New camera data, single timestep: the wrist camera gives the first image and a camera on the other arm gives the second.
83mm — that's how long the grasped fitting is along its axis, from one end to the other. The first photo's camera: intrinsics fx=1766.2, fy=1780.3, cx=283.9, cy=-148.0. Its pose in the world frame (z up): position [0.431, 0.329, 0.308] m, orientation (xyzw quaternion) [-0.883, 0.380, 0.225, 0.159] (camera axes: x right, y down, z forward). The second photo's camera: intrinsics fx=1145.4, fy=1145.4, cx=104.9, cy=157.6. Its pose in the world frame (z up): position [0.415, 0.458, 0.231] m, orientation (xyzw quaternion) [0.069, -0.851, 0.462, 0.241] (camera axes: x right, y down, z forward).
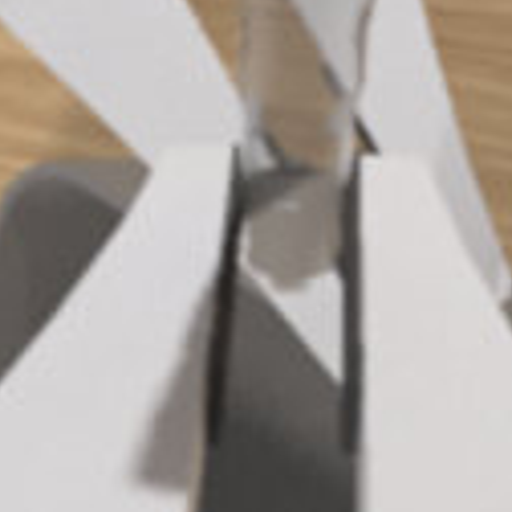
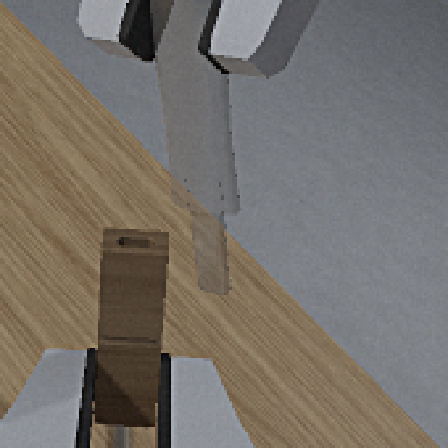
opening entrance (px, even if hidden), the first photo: (424, 331)
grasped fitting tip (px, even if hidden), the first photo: (289, 285)
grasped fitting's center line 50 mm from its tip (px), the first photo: (298, 118)
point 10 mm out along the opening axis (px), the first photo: (417, 321)
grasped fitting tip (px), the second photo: (214, 289)
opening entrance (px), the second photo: (135, 241)
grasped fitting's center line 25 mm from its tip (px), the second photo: (190, 58)
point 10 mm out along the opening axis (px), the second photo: (140, 158)
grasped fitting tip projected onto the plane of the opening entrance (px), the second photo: (214, 293)
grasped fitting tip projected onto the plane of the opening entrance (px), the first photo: (290, 286)
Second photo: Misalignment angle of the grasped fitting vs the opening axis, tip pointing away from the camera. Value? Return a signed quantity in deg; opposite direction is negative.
1
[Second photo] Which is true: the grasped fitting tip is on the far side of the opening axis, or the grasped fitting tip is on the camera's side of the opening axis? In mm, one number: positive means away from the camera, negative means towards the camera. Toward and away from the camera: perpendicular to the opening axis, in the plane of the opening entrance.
-8.7
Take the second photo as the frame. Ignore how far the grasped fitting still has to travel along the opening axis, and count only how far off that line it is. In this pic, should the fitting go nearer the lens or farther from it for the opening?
Farther
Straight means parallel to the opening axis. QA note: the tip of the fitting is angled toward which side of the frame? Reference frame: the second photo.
Right
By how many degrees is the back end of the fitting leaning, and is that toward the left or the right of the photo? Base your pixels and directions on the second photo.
10°, toward the left.
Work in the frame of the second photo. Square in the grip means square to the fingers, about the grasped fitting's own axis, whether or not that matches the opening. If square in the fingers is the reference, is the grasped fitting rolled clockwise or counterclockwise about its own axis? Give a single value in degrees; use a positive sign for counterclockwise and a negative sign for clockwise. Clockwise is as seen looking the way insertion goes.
2
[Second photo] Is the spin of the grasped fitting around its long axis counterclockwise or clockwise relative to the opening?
clockwise
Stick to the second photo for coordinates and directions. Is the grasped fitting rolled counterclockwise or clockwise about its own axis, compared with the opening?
clockwise
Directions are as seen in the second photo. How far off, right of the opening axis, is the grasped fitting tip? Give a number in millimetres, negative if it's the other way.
8.5
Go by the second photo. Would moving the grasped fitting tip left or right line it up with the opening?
left
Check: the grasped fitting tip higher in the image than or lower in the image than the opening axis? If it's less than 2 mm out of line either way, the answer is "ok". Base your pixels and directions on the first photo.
higher
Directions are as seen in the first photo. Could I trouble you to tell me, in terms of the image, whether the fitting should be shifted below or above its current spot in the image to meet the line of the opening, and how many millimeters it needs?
Below, 3.9 mm
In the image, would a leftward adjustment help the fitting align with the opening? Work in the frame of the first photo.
No
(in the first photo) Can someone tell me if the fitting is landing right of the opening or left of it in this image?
It's landing left of it.
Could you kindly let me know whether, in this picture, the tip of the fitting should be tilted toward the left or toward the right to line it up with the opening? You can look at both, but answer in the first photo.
The tip should be tilted toward the right.
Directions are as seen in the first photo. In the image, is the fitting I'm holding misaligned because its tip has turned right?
No
